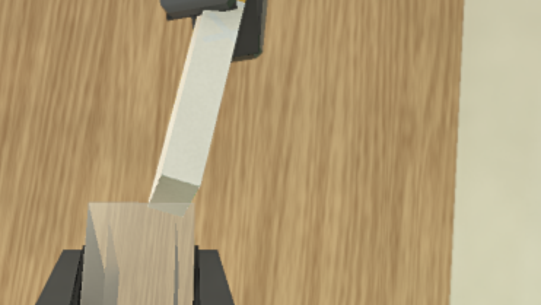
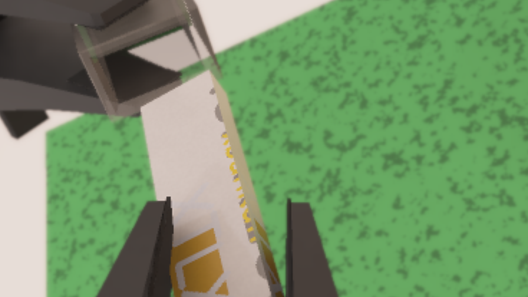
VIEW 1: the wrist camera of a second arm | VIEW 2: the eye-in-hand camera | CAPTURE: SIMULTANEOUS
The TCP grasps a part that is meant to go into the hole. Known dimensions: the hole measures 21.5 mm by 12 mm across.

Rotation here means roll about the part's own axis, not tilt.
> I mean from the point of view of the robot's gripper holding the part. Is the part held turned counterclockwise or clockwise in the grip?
counterclockwise

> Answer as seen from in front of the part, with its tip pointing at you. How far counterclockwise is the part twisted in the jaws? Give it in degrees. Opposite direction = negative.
-26
